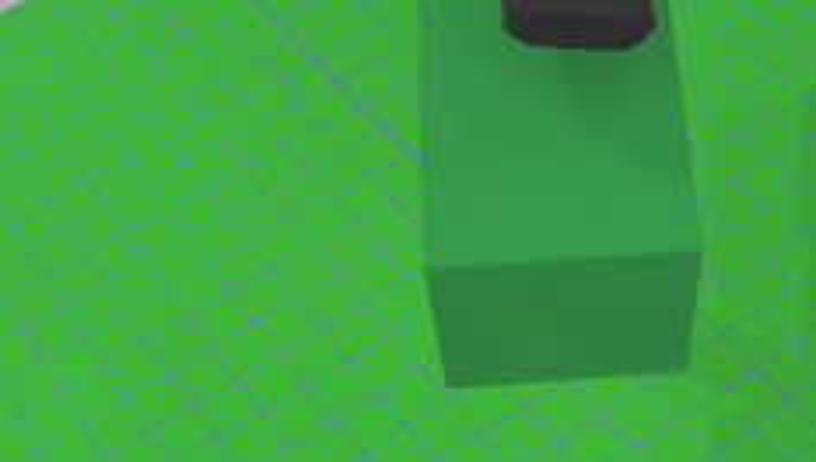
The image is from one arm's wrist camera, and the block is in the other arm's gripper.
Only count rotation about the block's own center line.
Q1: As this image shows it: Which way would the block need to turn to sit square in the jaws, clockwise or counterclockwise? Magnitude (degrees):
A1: 11° clockwise
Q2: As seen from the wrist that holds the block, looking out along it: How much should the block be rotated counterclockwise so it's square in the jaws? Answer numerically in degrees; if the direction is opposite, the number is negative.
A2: 11
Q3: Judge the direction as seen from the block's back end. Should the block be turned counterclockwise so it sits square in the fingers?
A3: yes
